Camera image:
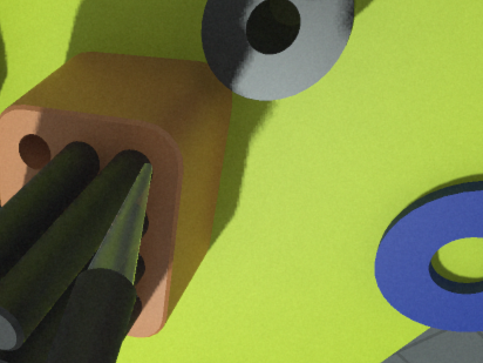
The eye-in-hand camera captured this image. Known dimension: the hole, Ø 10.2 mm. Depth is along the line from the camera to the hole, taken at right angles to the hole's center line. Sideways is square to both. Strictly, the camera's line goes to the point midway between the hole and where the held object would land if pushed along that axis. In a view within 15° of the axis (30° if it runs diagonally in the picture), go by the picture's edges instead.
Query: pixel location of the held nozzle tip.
(148, 166)

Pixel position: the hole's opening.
(34, 152)

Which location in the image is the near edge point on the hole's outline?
(44, 140)

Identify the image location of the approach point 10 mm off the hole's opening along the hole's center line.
(16, 168)

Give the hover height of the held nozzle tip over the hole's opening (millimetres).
26.4 mm

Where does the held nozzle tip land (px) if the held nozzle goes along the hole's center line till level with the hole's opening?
(190, 115)

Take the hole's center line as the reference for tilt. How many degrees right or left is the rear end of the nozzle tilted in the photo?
16° right.

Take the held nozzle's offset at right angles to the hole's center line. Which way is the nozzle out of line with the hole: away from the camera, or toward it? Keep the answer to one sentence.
It is out of line toward the camera.

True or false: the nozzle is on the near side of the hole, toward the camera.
True

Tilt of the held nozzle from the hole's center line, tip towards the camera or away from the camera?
Towards

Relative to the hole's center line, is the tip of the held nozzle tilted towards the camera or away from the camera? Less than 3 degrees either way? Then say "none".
Towards
